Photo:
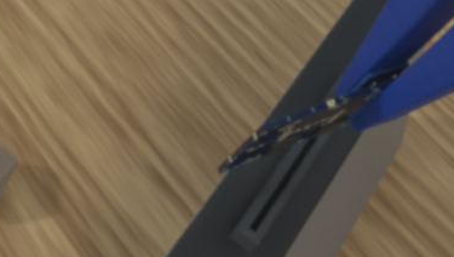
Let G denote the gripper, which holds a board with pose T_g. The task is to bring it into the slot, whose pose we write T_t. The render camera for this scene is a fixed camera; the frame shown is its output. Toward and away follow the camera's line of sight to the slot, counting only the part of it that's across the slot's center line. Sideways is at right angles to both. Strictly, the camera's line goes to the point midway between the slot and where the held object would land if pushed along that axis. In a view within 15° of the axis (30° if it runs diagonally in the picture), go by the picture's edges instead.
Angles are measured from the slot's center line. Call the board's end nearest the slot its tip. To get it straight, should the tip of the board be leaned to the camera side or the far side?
Lean it 16° to the camera side.

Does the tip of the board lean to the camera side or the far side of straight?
It leans to the far side, by 16°.

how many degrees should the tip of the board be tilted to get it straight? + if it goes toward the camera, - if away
+16°

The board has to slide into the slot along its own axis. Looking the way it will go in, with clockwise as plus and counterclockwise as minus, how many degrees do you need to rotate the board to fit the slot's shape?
-31°

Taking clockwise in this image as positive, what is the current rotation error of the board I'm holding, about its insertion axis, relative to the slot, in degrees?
+31°
